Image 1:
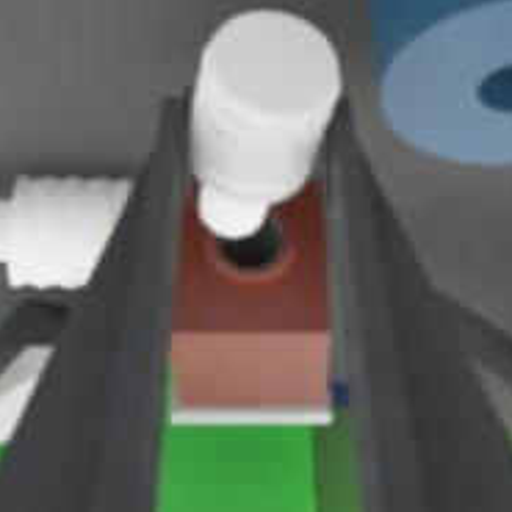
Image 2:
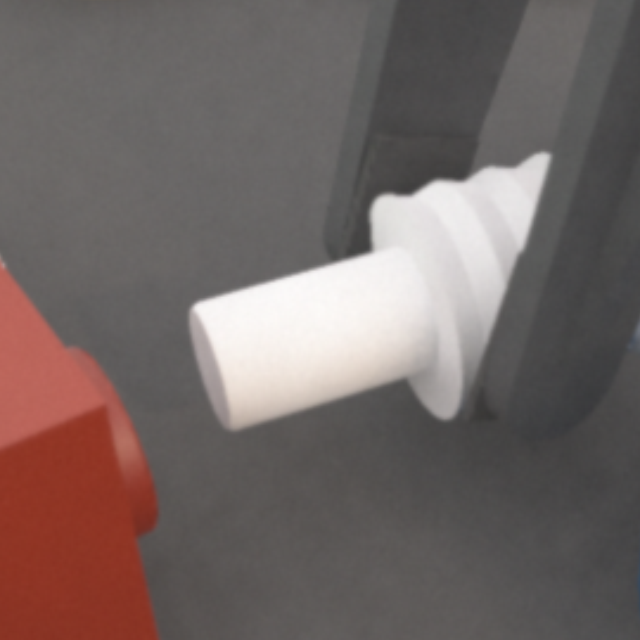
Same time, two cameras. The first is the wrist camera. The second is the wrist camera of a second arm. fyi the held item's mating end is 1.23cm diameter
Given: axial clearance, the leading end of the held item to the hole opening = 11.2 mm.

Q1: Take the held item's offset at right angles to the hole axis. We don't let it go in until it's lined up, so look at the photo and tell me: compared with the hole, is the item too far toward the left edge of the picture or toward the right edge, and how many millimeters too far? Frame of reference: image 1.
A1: Toward the left edge, 3.6 mm
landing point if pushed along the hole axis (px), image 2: [98, 416]
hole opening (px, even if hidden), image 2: [114, 437]
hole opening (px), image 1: [250, 238]
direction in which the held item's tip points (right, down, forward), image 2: [-0.91, 0.28, -0.30]
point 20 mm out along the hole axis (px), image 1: [249, 184]
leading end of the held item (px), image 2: [209, 369]
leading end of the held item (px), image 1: [231, 208]
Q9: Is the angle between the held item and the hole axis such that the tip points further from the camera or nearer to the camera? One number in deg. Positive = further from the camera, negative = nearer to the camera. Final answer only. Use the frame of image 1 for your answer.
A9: 0
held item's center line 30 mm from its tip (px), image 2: [500, 282]
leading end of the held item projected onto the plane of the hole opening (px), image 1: [232, 237]
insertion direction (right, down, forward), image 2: [-0.83, 0.37, -0.42]
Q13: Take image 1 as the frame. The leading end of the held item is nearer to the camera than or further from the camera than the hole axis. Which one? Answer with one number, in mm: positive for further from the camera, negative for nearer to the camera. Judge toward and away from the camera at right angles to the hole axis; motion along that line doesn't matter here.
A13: 0.3
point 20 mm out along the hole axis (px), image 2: [311, 352]
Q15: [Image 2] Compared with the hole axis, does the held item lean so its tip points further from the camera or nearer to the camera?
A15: further
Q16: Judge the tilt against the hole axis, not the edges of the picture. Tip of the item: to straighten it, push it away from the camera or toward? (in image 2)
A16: Toward
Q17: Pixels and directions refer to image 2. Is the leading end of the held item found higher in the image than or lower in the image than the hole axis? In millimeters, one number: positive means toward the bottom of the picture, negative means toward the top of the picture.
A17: -2.3
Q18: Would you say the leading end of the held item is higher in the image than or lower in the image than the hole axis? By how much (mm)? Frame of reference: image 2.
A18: higher, 2.3 mm
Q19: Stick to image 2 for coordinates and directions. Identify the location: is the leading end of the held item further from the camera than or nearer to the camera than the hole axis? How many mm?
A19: further, 2.7 mm
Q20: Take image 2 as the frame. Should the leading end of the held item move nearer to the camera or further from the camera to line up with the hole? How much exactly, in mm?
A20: nearer, 2.7 mm
